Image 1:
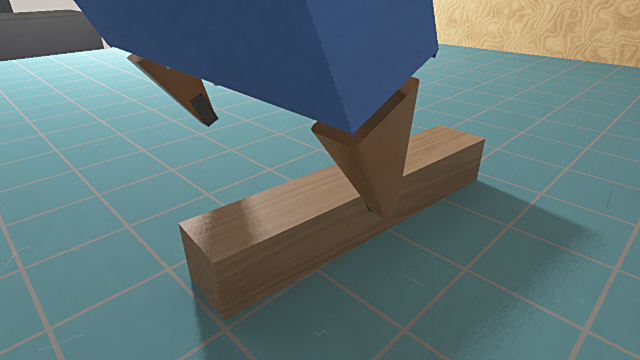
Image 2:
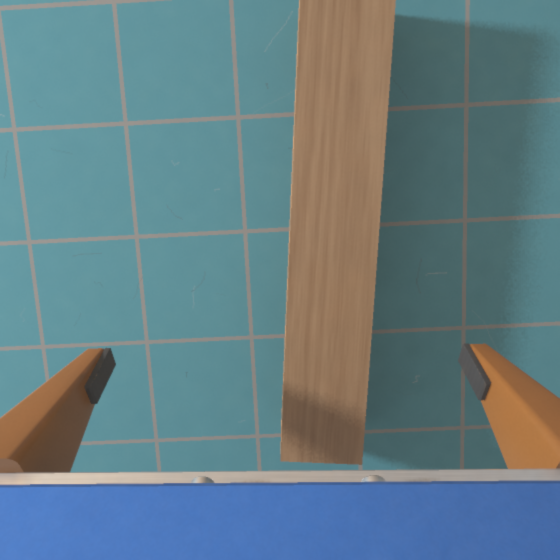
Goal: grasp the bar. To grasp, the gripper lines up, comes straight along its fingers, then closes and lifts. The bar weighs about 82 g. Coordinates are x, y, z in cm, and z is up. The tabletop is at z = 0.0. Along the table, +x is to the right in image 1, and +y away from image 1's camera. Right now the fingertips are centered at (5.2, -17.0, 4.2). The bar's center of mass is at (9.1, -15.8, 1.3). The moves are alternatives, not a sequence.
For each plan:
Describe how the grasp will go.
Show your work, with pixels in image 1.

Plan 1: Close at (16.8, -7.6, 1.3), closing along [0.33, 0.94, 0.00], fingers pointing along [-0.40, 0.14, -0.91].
Open fingertips: (461, 169) and (464, 111)
Their height above the table: 1.3 cm
Way in: a finger hits the bar at (465, 153).
Answer: A finger hits the bar on the way in.

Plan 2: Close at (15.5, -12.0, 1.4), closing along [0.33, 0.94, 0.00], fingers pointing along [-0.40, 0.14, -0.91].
Open fingertips: (462, 209) and (466, 129)
Their height above the table: 1.4 cm
Way in: clear.
The fingers overlap it by 1.5 cm from their tips.
They meet a corner or a slope.
That's too steep for friction to hold.
Answer: It slips out as the fingers close.

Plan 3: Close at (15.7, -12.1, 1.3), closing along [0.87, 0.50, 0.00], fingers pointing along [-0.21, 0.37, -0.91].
Open fingertips: (395, 187) and (529, 144)
Their height above the table: 1.3 cm
Way in: a finger hits the bar at (410, 172).
Answer: A finger hits the bar on the way in.

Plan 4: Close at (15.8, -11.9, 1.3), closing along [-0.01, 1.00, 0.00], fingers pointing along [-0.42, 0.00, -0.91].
Open fingertips: (441, 128) and (511, 213)
Their height above the table: 1.3 cm
Way in: clear.
The fingers overlap it by 1.5 cm from their tips.
They meet a corner or a slope.
That's too steep for friction to hold.
Answer: It slips out as the fingers close.

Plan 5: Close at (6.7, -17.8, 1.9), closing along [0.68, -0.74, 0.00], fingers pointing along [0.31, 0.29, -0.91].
Open fingertips: (242, 168) and (415, 271)
Their height above the table: 1.9 cm
Way in: clear.
The fingers overlap it by 1.0 cm from their tips.
Width at the pads: 3.0 cm
Once gripped, the pads press on it head-on.
Weight: about 82 g
Center of mass: (361, 196)
The pads can hold that.
Answer: It's held firmly, and lifts cleanly.

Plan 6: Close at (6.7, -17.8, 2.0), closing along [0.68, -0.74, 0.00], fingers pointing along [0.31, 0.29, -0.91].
Open fingertips: (243, 167) and (415, 269)
Their height above the table: 2.0 cm
Way in: clear.
The fingers overlap it by 1.0 cm from their tips.
Width at the pads: 3.0 cm
Once gripped, the pads press on it head-on.
Weight: about 82 g
Center of mass: (361, 196)
The pads can hold that.
Answer: It's held firmly, and lifts cleanly.
